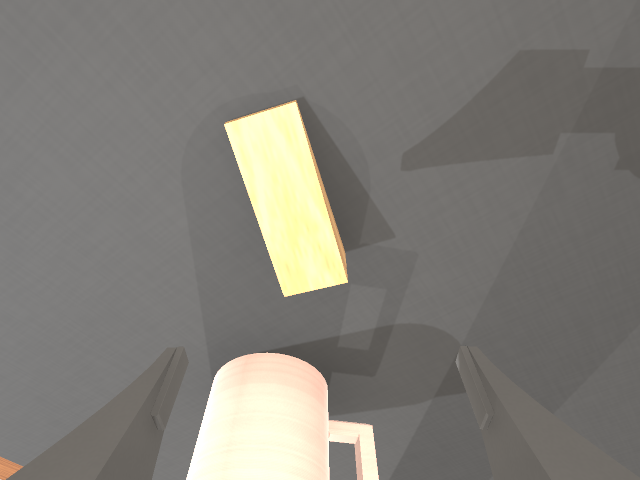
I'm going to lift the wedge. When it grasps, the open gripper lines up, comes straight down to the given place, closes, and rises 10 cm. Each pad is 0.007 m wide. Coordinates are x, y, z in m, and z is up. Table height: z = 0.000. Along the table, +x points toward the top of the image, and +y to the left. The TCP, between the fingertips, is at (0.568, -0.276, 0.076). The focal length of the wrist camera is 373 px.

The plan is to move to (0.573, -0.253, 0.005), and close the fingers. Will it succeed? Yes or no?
Yes

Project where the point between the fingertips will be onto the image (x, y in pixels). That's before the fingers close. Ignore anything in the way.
(271, 220)

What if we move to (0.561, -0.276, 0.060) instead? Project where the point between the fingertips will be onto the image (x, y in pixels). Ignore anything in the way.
(321, 332)

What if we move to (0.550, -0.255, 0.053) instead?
(265, 338)

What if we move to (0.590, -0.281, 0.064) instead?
(339, 273)

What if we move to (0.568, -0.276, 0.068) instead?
(321, 332)

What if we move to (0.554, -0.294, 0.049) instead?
(370, 321)

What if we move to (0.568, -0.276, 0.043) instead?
(321, 282)

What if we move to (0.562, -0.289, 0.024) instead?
(352, 266)

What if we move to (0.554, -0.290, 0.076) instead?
(366, 383)
